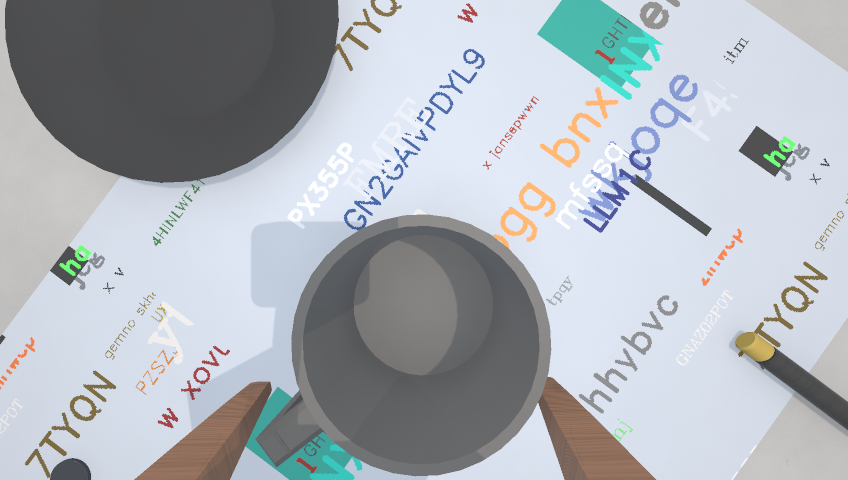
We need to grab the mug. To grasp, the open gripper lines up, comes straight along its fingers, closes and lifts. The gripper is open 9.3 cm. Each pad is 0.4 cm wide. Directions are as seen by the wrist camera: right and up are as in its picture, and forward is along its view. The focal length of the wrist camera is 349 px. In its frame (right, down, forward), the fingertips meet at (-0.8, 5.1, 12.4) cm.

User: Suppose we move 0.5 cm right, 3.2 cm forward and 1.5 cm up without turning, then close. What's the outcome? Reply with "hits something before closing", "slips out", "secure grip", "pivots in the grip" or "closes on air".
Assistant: secure grip

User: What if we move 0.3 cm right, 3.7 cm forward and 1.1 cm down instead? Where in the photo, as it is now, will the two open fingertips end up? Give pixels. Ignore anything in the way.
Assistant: (312, 375) and (513, 372)

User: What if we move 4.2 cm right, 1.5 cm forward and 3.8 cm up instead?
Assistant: (392, 274) and (626, 269)
